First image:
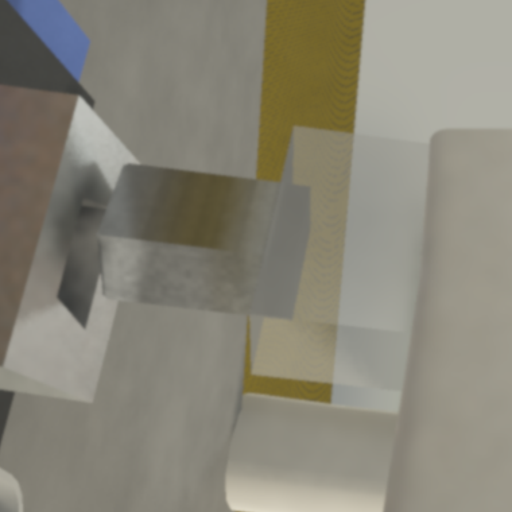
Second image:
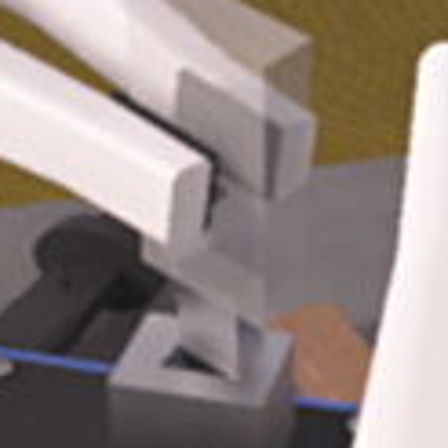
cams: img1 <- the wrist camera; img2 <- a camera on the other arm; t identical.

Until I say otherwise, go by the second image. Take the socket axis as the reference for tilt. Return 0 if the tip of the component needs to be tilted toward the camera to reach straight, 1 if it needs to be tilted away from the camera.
0
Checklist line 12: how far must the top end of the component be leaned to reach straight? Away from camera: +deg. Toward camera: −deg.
7.8°
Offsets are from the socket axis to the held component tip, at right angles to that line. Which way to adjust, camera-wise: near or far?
Far.
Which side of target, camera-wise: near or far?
Near.
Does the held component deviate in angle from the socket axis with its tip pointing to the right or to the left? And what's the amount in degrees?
Left, 0.5°
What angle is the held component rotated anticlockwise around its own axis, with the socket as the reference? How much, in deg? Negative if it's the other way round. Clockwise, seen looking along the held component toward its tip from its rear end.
-25.5
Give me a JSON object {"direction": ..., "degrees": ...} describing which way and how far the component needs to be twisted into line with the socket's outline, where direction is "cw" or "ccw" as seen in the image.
{"direction": "ccw", "degrees": 25.5}
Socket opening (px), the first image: (86, 258)
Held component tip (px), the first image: (114, 224)
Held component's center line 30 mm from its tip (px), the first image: (403, 260)
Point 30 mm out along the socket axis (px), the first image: (375, 299)
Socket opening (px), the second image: (203, 358)
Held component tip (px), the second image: (225, 352)
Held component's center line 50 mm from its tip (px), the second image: (219, 108)
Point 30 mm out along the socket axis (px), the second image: (195, 206)
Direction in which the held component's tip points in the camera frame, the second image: [-0.12, 0.67, 0.73]
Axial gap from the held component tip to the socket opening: 2 mm
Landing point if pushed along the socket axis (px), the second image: (225, 362)
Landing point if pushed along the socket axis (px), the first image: (96, 222)
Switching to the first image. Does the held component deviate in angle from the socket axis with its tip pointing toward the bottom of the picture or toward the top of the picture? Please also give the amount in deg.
Down, 1.1°
